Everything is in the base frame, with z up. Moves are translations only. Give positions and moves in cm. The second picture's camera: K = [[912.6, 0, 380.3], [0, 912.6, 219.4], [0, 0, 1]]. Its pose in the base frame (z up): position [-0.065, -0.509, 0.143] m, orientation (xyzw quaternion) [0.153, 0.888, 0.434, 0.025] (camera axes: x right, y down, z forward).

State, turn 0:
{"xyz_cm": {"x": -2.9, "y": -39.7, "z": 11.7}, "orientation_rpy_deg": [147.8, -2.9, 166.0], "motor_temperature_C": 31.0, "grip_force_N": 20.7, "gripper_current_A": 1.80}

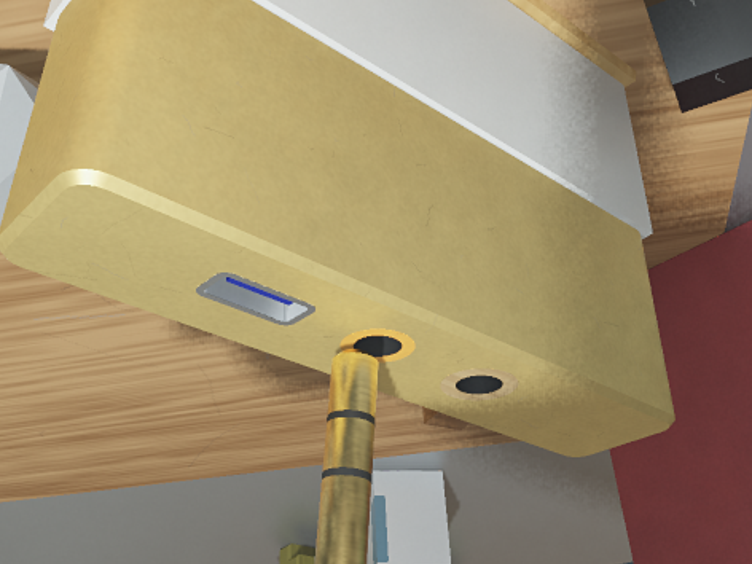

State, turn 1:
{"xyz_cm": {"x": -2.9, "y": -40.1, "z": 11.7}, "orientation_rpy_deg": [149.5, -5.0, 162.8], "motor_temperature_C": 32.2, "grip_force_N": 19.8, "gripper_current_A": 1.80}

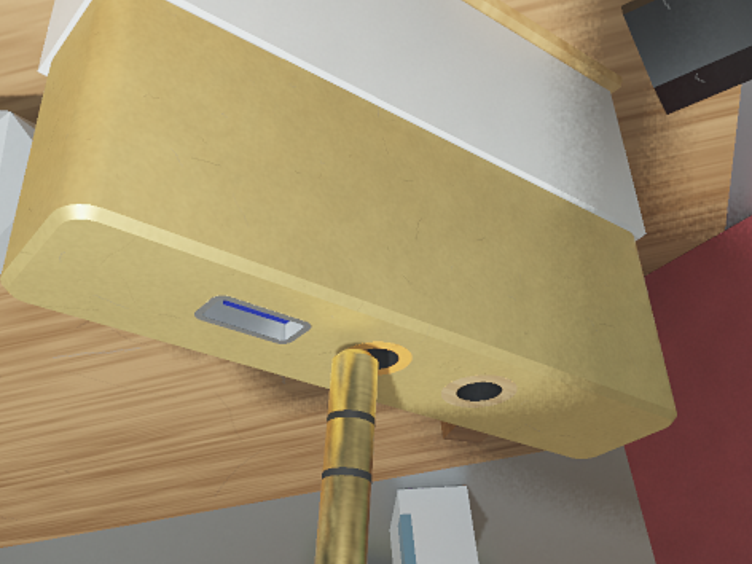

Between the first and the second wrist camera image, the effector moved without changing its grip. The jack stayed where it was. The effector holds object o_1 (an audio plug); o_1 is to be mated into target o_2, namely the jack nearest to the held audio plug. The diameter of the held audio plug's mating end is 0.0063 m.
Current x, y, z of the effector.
{"x": -2.9, "y": -40.1, "z": 11.7}
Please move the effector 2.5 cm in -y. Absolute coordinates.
{"x": -2.9, "y": -42.6, "z": 11.7}
